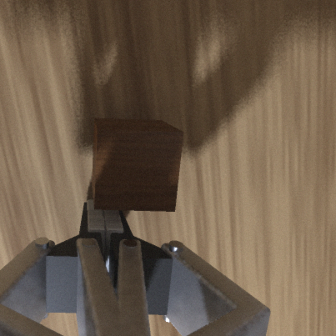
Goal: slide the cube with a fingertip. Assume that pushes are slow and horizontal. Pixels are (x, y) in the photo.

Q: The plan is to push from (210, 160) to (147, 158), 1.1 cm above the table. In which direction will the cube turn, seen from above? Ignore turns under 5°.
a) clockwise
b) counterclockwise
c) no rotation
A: c
